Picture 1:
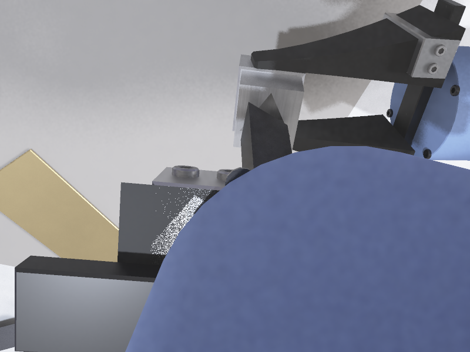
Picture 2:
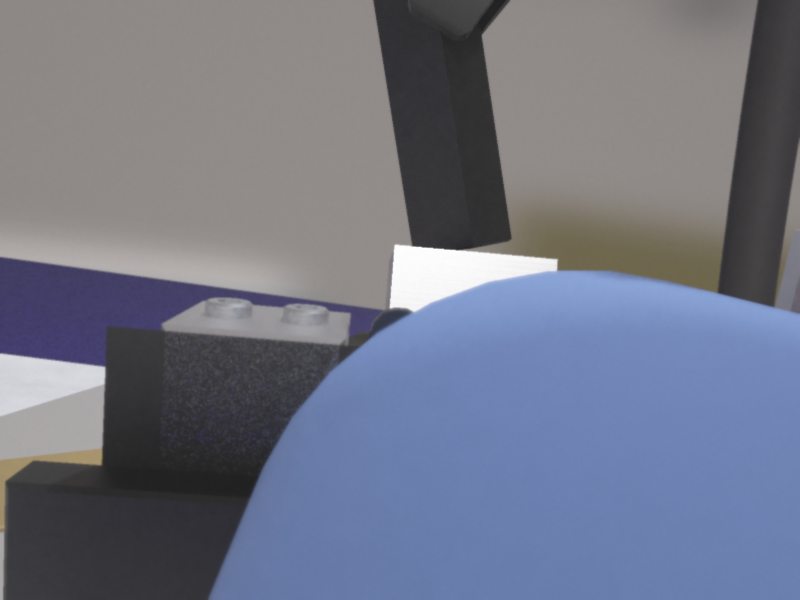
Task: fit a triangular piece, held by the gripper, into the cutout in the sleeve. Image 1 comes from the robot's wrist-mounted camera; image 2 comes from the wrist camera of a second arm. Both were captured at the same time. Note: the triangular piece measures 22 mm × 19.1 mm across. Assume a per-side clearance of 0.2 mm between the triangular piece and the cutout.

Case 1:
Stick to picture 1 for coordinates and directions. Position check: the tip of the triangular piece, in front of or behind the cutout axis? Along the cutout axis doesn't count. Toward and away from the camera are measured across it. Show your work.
Picture 1: tip at (258, 122), cutout at (266, 120)
Picture 2: tip at (466, 248), cutout at (465, 260)
Let g be the gap along the axis, d the offset away from picture 1's camera, and s the offset to the right in picture 1
s ≈ -3.5 mm
In picture 1 it looks 0.6 mm out along the axis: 0.46 g + 0.89 d + 0.02 s = 0.6
In picture 2 it looks 2.6 mm out along the axis: 0.99 g + 0.03 d + 0.12 s = 2.6
Solving: g = 3.1 mm, d = -0.8 mm
So: In front
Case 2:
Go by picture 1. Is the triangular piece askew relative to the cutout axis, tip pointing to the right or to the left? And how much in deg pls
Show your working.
Tip at (258, 122)
20 mm back along its center line: (262, 155)
If it were straight, that would be at (257, 145)
The difference has a component of 4.6 px to the right
At about 2.52 px/mm, that's 4.6 / 2.52 = 1.8 mm
Its rear end leans asin(1.8 / 20) = 5° that way, so its tip points to the left
So: Left, 5 degrees
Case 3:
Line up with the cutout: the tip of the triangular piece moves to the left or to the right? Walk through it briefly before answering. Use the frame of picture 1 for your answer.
Tip at (258, 122), cutout at (266, 120)
Gap along the axis ≈ 3.0 mm
Pushed straight in, it lands at (258, 118)
Its miss has a component of 8.0 px to the left
Scale that way ≈ 2.28 px/mm
Offset = 8.0 / 2.28 = 3.5 mm
So: Right
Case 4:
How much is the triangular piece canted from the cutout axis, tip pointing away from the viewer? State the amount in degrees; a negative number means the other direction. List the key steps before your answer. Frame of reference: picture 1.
If it were straight, the triangular piece would be seen about 27° from end-on
It's seen about 43° from end-on
Its rear end leans 43 - 27 = 16° away from the viewer, so its tip points toward the viewer
So: -16
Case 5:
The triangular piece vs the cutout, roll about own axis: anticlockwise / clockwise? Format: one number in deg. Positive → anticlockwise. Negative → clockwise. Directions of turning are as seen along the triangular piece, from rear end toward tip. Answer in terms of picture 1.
27
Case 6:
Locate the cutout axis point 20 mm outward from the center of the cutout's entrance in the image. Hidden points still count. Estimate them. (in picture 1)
(266, 143)
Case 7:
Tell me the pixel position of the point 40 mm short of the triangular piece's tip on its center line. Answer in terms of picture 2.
(437, 57)
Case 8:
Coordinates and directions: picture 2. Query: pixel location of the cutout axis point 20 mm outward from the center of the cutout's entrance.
(473, 165)
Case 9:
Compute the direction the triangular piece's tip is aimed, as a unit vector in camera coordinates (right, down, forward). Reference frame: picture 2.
[0.16, 0.98, 0.07]
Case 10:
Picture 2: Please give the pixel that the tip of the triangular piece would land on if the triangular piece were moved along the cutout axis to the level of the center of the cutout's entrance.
(465, 262)
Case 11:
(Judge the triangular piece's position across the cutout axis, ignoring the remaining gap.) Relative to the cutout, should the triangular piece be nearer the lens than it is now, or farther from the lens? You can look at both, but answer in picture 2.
Nearer
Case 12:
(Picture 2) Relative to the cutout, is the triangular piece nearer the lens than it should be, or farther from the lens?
Farther
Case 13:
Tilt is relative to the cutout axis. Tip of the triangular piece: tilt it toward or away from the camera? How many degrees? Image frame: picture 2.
Toward, 9°
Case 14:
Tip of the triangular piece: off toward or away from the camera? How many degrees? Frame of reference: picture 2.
Away, 9°
